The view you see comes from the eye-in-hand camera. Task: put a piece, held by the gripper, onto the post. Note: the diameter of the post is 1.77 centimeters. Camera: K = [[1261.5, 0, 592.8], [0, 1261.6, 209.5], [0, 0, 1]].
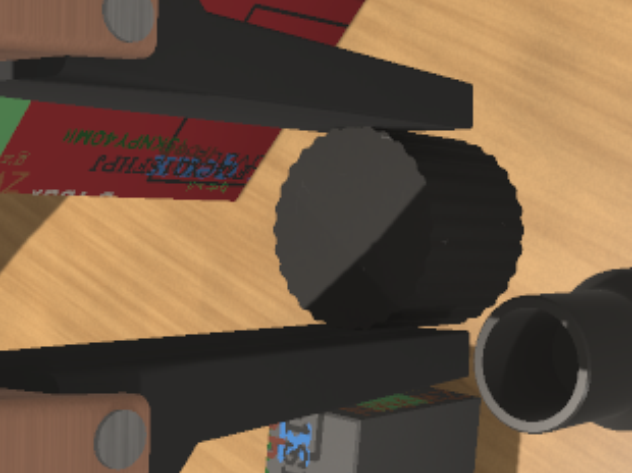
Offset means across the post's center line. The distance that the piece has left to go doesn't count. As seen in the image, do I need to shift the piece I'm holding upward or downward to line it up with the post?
downward
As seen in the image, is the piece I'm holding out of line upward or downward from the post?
upward
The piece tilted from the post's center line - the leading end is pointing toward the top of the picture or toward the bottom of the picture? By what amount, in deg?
Down, 1 deg
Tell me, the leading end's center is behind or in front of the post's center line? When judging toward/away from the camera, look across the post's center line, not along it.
Behind
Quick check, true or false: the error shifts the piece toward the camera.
False
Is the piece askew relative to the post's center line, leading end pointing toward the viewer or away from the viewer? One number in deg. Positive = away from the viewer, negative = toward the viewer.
0
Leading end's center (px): [446, 231]
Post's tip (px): [529, 364]
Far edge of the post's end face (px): [472, 366]
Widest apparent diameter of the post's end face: 140 px
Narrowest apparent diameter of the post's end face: 116 px
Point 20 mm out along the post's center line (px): [433, 379]
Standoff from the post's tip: 8 mm
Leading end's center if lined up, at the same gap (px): [492, 370]
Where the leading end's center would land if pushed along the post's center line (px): [484, 232]
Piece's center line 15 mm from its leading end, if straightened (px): [367, 231]
